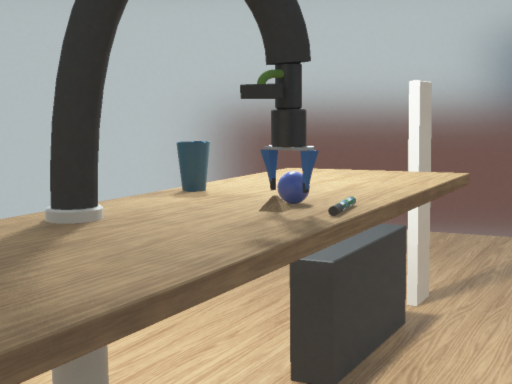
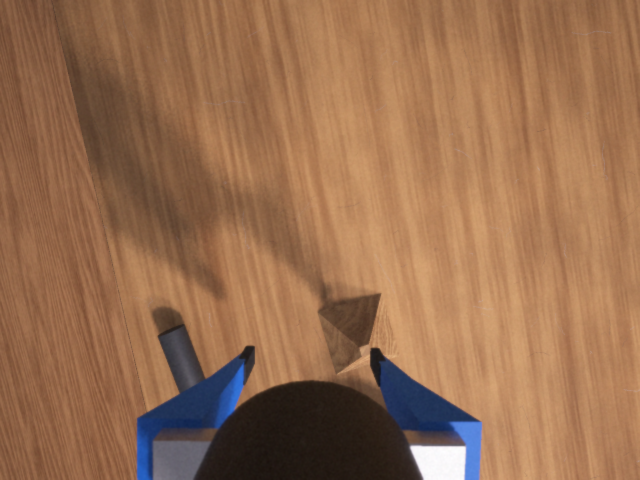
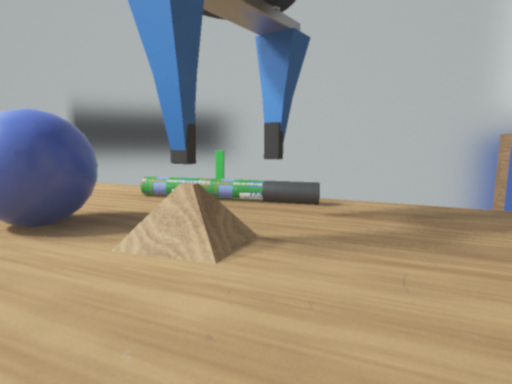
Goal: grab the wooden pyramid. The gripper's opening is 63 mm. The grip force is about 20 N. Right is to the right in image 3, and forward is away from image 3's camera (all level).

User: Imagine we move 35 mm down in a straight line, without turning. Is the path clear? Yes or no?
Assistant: No
